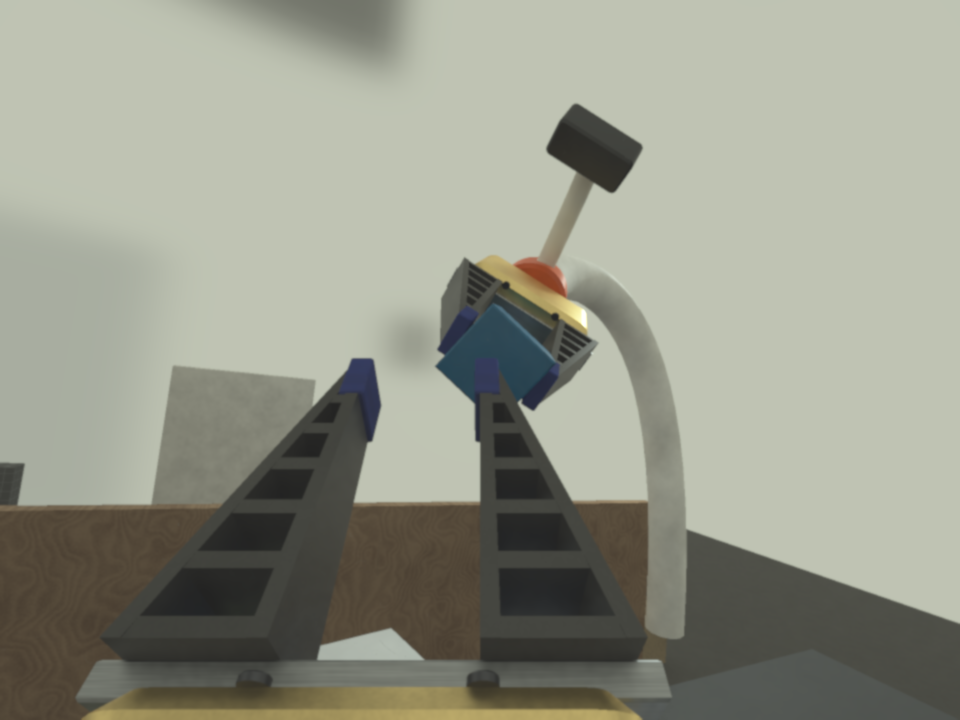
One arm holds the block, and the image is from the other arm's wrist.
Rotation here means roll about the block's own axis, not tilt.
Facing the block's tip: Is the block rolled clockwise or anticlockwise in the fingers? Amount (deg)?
11 deg clockwise
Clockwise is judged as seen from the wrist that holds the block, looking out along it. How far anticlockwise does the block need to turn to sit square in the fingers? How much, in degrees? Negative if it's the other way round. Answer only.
-11
